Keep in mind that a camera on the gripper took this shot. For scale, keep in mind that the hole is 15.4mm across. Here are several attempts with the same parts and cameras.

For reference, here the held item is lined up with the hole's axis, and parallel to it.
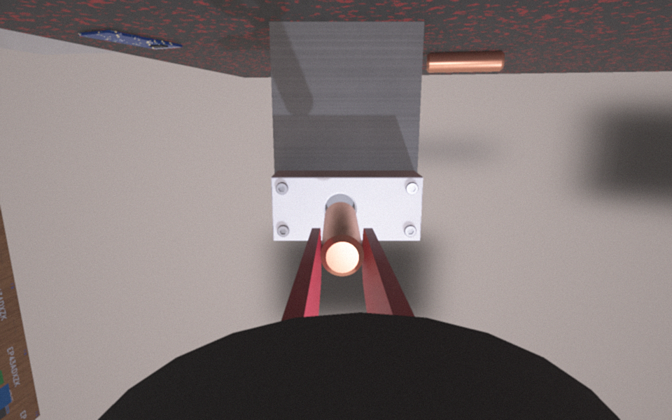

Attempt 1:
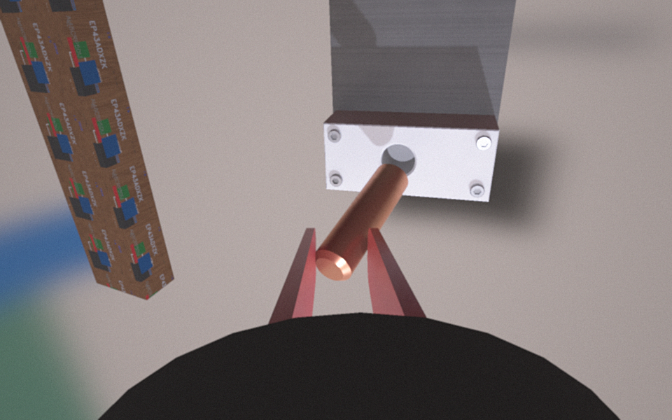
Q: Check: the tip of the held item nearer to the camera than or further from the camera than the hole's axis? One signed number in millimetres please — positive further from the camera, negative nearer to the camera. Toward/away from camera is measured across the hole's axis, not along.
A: 1.7

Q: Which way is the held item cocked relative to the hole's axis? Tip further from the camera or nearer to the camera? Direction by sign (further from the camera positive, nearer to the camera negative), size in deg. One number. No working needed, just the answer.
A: -19
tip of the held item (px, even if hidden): (393, 175)
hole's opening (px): (397, 161)

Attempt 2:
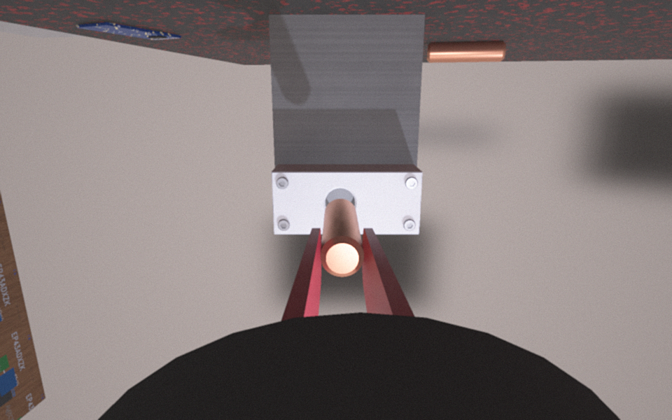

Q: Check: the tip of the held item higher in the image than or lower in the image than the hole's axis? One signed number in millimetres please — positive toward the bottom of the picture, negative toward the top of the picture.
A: 0.0

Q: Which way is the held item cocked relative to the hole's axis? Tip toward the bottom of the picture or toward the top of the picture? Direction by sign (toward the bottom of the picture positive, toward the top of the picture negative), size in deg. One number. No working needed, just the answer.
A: 0
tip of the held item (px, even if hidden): (340, 213)
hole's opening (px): (340, 203)

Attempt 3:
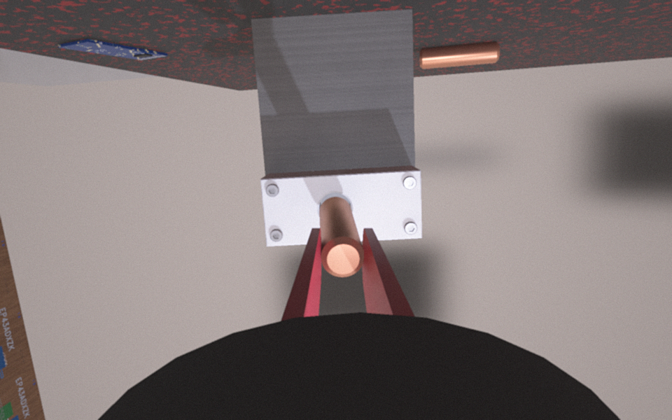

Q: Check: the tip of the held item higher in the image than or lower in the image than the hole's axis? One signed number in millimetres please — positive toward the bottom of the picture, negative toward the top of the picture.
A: 0.1

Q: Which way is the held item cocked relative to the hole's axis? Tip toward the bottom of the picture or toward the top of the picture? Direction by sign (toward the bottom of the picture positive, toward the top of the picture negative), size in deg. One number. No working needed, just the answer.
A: -5
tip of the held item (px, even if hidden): (335, 211)
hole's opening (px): (335, 208)

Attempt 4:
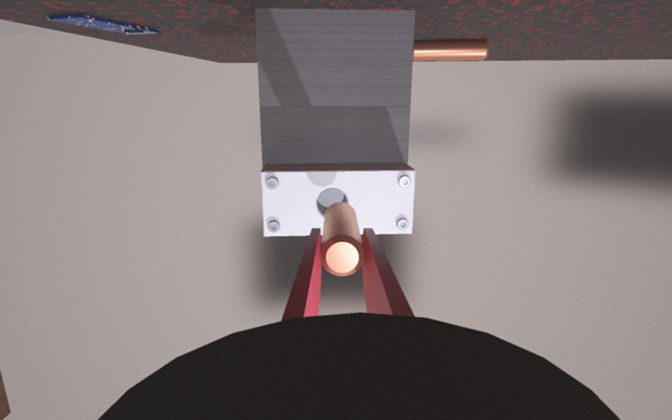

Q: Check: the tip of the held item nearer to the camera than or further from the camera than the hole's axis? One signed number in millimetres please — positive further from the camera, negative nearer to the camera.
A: 3.9

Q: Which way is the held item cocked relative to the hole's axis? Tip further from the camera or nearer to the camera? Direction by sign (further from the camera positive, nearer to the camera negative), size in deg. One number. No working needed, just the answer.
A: 3
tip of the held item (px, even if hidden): (340, 216)
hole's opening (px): (332, 202)

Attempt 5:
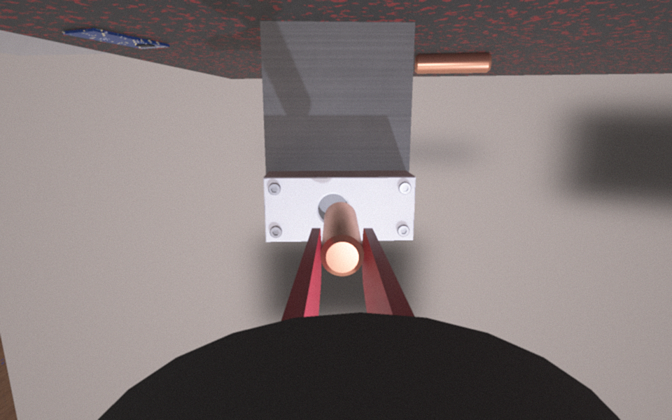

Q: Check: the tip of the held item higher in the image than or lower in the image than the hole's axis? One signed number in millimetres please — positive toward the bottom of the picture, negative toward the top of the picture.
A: 0.2

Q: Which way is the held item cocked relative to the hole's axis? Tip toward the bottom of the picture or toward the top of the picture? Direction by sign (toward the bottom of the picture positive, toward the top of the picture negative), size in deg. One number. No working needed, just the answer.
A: 0
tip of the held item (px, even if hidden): (340, 216)
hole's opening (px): (333, 209)

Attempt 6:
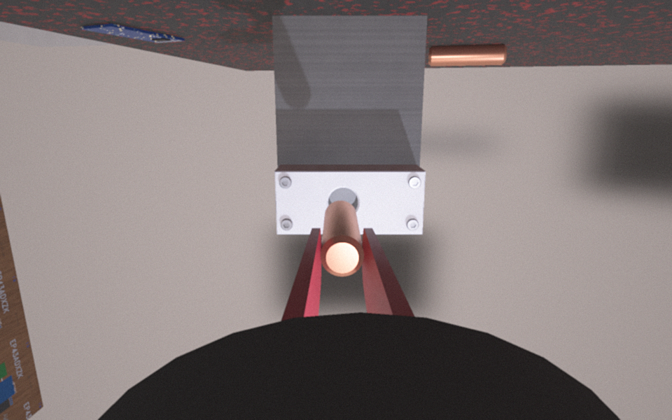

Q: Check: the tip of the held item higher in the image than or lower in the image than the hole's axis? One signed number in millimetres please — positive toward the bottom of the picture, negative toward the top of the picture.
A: 1.7

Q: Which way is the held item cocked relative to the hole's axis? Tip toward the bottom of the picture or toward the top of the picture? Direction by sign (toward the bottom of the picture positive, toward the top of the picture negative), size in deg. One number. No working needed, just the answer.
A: 0
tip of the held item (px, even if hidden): (340, 215)
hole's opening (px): (343, 202)

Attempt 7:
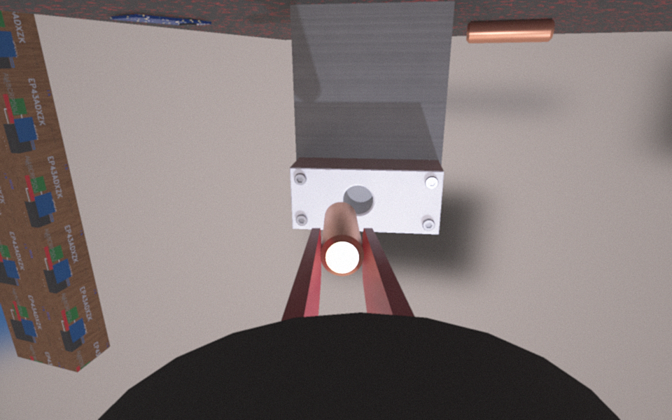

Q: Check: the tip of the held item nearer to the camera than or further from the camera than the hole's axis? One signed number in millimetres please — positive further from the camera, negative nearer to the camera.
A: 3.8

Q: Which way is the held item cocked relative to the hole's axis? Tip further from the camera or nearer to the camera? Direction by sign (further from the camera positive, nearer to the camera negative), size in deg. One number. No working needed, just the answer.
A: 8
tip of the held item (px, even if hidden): (340, 216)
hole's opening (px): (357, 200)
